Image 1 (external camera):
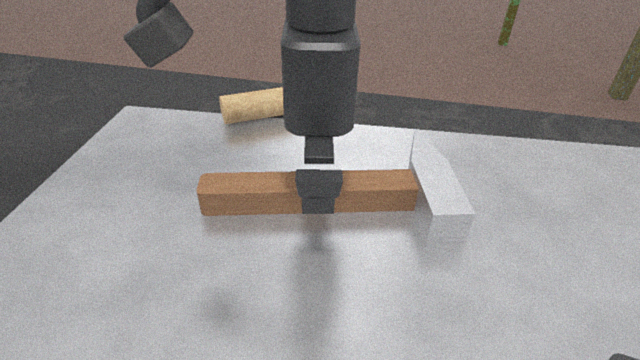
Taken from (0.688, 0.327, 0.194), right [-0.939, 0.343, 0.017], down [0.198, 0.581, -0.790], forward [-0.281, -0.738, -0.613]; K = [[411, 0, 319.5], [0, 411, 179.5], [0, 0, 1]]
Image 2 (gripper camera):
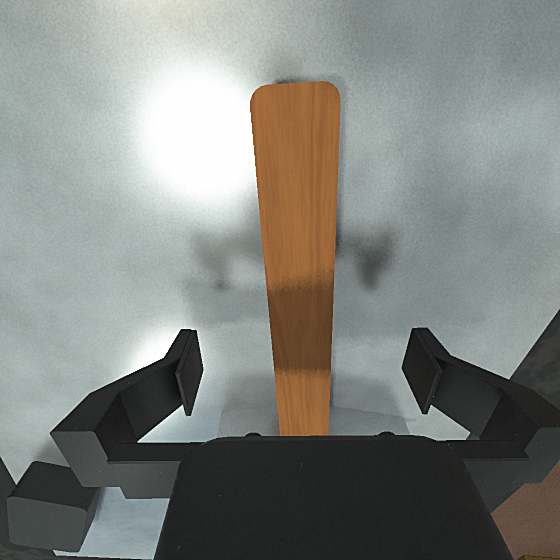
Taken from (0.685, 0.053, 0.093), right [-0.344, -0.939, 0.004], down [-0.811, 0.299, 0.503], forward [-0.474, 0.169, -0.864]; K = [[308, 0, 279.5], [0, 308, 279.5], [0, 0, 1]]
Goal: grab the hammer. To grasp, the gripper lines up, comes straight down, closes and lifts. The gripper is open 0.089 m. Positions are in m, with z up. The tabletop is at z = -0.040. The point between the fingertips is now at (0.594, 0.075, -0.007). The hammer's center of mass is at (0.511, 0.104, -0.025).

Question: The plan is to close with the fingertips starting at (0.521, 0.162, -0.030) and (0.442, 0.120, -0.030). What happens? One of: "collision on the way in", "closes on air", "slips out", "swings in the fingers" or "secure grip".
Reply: slips out
